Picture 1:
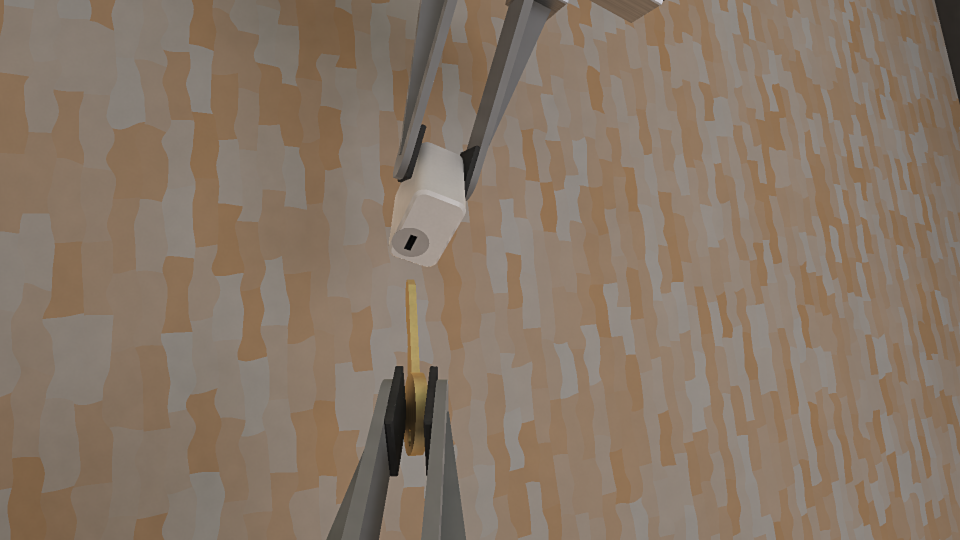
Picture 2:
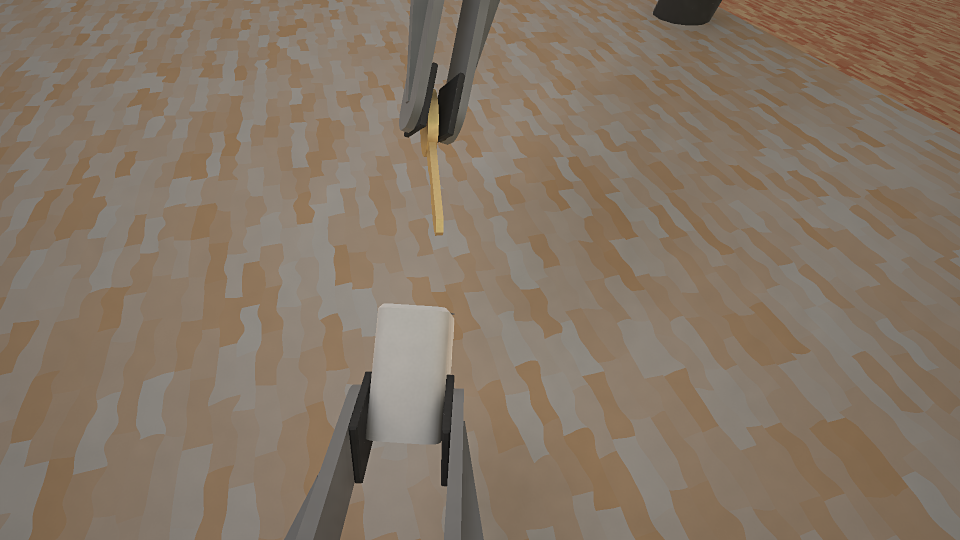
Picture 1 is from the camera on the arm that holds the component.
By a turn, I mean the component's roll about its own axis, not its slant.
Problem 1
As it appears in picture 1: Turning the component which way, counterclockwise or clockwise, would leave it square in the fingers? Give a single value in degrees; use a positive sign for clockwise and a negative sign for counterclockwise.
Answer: -15

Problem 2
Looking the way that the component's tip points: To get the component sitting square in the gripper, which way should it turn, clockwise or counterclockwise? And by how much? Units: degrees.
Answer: Counterclockwise, 15°
